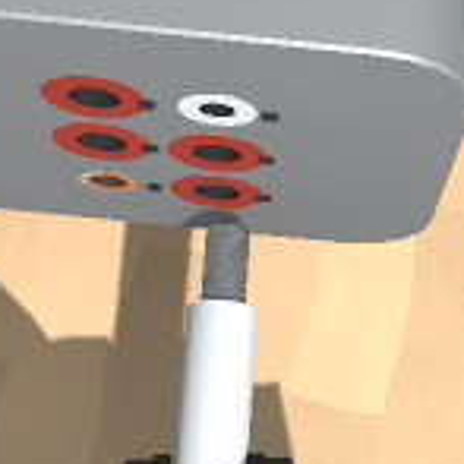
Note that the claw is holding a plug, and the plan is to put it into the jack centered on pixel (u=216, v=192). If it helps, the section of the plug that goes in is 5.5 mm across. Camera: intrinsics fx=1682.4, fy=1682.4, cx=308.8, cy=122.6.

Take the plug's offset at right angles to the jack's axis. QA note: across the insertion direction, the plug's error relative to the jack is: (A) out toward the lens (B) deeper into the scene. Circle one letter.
B
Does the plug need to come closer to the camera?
Yes.
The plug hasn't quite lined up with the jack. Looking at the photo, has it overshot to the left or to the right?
It has overshot to the right.
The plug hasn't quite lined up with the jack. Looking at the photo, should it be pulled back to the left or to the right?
It should be pulled back to the left.
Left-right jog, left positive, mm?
2 mm
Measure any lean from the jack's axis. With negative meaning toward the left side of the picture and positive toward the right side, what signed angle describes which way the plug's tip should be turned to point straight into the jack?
+2°
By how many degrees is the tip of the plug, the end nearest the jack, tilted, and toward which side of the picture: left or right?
2° to the left
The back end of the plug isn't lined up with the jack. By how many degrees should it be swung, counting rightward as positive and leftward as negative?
-2°
